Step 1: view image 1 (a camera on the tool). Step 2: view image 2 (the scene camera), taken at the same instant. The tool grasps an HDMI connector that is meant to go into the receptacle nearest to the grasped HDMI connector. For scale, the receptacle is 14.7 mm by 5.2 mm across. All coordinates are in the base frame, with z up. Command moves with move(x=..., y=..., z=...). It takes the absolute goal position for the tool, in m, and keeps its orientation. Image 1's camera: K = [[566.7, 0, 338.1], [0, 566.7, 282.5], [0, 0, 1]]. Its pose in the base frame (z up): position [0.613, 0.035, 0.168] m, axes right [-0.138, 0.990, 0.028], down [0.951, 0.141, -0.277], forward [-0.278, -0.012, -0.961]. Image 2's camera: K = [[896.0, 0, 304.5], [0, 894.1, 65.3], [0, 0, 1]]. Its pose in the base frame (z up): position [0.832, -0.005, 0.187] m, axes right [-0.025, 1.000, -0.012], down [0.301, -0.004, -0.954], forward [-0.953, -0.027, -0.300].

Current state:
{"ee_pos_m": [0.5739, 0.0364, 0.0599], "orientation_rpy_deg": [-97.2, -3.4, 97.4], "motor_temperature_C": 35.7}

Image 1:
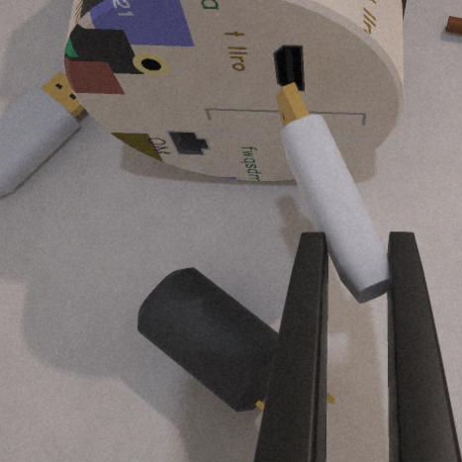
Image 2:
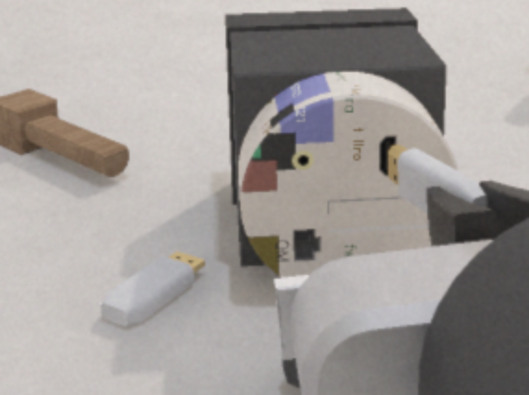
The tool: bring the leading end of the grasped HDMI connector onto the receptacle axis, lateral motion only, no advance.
move(x=0.5739, y=0.0363, z=0.0587)

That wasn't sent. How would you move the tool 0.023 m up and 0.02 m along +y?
move(x=0.5739, y=0.0564, z=0.0829)
